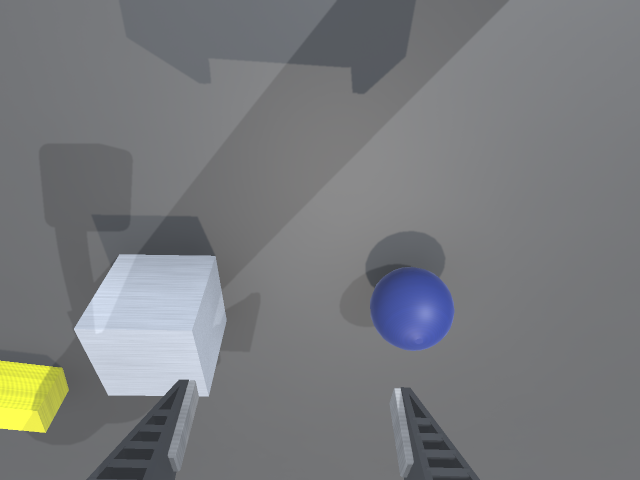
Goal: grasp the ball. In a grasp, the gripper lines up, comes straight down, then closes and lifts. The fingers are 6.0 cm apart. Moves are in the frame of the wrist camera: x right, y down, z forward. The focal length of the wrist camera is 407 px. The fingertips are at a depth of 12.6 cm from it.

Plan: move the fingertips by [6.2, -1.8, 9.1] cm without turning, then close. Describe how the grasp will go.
It slips out as the fingers close.

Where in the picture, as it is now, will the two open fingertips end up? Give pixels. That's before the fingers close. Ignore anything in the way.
[367, 291] and [478, 296]
